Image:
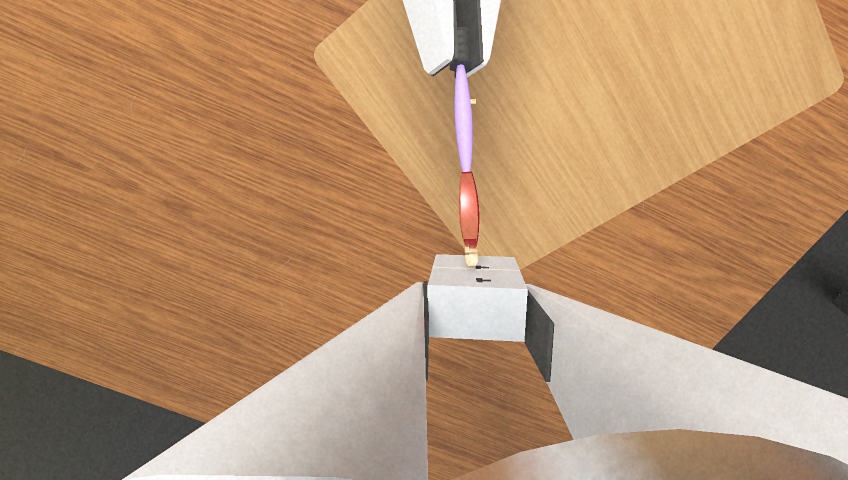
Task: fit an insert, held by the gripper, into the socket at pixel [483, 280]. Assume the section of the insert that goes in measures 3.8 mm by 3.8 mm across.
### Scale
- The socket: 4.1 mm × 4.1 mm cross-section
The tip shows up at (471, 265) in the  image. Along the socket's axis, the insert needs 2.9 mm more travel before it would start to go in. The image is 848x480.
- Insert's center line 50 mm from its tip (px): (462, 106)
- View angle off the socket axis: 74°
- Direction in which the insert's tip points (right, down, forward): [0.05, 1.00, -0.02]
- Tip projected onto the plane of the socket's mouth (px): (471, 274)
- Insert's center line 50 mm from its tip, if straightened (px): (478, 99)
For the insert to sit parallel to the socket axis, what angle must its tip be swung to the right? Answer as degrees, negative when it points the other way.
-6
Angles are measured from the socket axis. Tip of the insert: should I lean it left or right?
Left.
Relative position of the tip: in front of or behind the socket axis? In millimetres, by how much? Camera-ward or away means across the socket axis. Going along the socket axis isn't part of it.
Behind, 6 mm
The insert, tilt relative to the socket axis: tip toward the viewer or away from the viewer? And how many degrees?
Toward, 12°
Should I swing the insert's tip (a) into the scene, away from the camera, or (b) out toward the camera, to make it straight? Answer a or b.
a
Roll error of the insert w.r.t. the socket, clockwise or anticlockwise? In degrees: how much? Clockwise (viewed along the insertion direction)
Unclear from this view: probably between 18° clockwise and 20° anticlockwise. A closer look or another angle would help.
